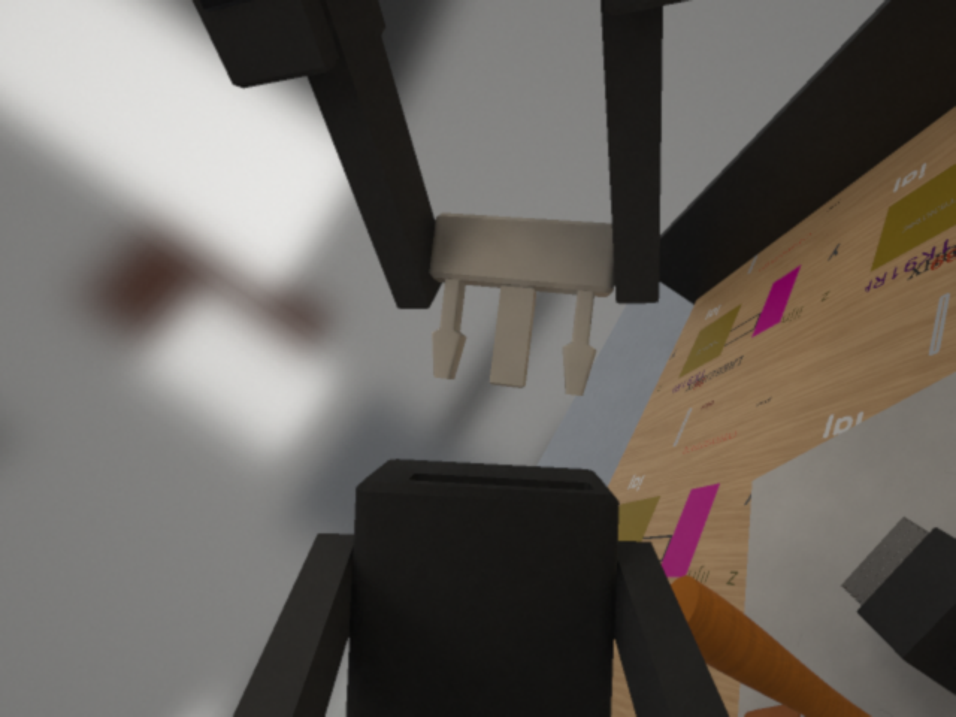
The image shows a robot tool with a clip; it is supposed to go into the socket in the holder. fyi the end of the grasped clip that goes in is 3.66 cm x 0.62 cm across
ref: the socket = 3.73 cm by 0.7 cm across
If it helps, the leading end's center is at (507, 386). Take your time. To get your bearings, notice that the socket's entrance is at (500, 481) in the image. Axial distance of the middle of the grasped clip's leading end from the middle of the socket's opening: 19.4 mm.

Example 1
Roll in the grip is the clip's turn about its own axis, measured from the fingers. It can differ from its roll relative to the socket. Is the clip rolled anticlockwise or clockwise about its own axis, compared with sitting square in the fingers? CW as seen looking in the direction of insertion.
anticlockwise

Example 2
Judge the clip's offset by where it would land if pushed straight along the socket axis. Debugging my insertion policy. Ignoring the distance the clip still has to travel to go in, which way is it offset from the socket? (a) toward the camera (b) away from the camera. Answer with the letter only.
b

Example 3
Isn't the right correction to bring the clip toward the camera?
Yes

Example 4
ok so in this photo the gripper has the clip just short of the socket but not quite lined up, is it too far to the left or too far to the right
too far to the right

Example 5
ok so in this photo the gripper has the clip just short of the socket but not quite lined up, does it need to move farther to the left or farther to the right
farther to the left

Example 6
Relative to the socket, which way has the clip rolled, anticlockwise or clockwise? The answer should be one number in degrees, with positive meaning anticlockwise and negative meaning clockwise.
-8
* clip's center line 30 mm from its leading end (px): (523, 252)
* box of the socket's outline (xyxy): [407, 473, 594, 490]
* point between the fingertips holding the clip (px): (524, 288)
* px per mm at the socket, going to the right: 4.9
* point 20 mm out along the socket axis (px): (504, 384)
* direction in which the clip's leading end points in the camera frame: [-0.12, 0.99, -0.01]
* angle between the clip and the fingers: 45°
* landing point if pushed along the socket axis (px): (504, 473)
